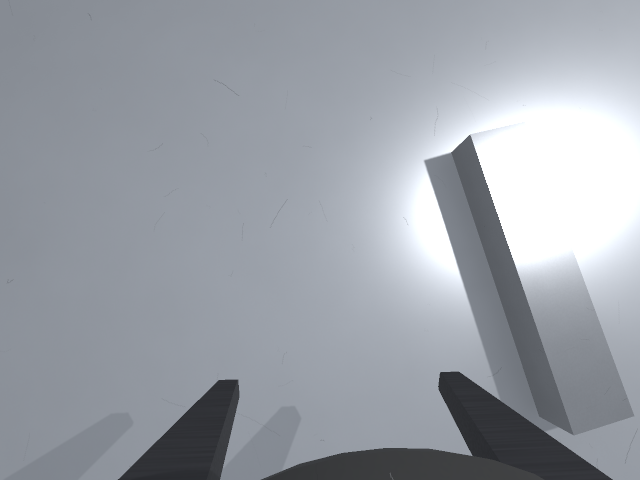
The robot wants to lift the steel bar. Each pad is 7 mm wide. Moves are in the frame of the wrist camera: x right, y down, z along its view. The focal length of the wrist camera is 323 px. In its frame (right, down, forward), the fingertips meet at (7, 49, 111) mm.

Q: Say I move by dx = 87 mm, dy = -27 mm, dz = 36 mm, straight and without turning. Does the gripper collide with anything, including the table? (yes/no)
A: no
